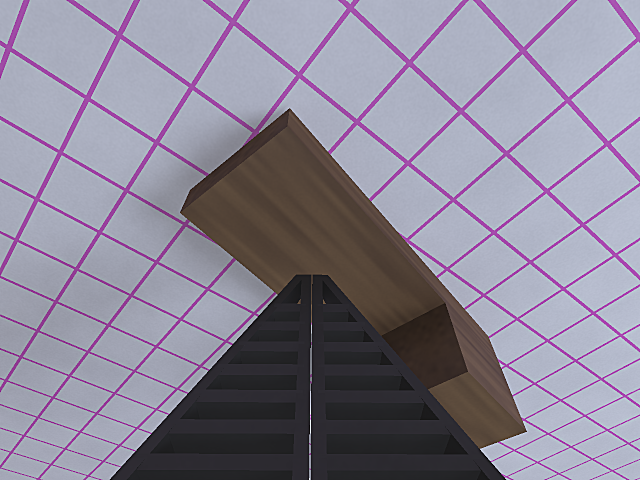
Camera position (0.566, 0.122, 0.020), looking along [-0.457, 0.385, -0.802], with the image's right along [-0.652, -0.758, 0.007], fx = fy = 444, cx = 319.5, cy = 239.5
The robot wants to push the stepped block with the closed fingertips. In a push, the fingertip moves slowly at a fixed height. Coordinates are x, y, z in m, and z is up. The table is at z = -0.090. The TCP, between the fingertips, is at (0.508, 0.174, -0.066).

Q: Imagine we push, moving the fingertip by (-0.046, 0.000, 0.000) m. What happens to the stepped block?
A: It slides along with almost no turn.

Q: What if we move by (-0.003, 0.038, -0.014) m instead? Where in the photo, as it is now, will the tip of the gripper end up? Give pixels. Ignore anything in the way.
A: (228, 316)

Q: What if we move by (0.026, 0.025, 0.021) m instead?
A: (142, 338)

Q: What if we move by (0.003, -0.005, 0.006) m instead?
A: (319, 282)

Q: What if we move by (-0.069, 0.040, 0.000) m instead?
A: (353, 443)

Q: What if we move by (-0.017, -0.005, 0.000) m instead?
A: (365, 308)

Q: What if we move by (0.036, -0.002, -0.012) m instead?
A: (219, 161)

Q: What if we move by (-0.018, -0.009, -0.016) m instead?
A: (376, 266)
